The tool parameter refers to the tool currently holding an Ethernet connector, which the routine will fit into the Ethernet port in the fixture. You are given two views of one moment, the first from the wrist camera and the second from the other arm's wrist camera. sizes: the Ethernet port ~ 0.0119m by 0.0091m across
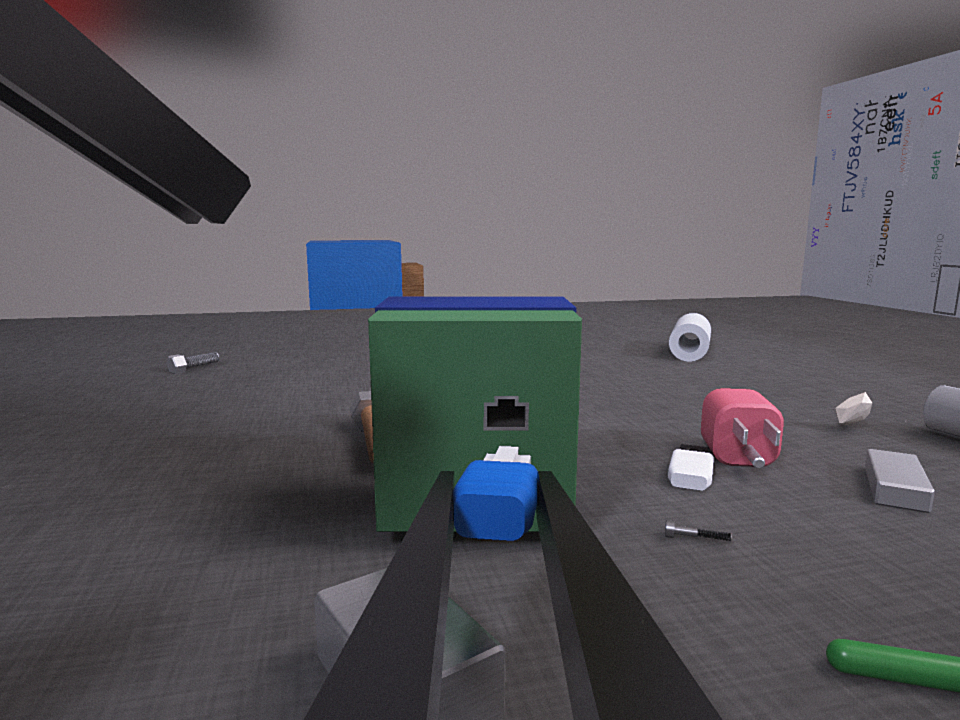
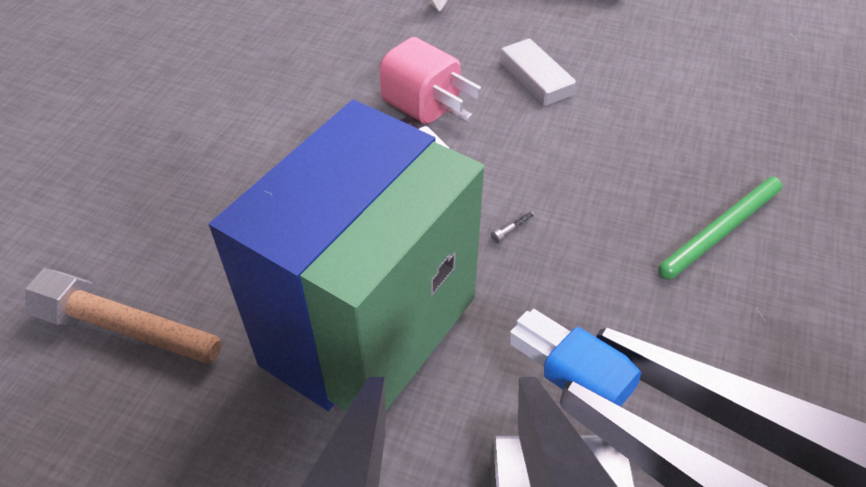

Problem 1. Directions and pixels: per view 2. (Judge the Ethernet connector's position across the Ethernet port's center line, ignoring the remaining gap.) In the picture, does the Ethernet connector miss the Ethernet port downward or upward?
It misses downward in the picture.
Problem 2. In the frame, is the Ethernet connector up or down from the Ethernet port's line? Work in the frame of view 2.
It's down from the line in the frame.
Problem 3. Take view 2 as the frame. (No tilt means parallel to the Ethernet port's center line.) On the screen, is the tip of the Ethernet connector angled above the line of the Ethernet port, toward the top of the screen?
Yes
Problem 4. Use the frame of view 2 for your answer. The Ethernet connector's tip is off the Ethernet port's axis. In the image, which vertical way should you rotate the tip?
Down
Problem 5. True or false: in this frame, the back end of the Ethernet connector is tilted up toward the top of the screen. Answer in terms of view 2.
False
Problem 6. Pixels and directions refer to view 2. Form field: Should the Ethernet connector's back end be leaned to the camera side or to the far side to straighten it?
The back end should be leaned 10° to the far side.
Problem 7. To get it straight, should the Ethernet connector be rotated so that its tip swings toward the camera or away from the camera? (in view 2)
Toward the camera
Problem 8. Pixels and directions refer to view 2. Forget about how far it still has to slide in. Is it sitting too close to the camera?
No
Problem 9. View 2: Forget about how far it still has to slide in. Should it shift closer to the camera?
Yes
